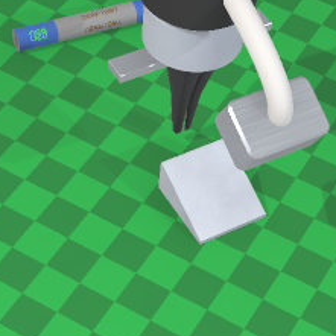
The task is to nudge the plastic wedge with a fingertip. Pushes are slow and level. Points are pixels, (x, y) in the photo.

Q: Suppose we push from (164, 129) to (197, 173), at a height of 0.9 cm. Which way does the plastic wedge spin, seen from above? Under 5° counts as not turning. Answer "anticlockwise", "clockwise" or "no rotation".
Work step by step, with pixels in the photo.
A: In the photo, it goes mostly down.
The center of mass is at (207, 186).
The push's line passes through the center of mass.
Pushing down, through the center of mass, slides it with almost no turn.
Answer: no rotation
